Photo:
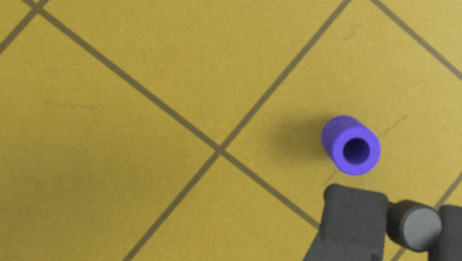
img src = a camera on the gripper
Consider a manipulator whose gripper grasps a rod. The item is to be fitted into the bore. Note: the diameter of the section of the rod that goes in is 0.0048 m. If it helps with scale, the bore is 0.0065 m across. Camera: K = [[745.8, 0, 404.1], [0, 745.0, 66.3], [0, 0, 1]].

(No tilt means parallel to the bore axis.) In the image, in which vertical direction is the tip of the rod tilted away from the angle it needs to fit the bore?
Down
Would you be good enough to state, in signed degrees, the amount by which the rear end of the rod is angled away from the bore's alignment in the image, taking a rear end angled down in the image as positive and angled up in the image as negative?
-5.4°
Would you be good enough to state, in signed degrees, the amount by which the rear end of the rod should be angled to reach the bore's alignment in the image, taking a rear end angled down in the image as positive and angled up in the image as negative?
+5.4°
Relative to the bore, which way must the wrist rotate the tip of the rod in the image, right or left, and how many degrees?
Right, 11.0 degrees
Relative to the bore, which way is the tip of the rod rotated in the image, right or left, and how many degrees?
Left, 11.0 degrees
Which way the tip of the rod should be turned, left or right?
It should be turned to the right.
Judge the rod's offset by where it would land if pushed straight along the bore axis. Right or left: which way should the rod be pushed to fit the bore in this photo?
It should be pushed to the right.
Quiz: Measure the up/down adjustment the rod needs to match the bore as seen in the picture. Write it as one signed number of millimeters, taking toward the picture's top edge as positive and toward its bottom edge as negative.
+4.7 mm
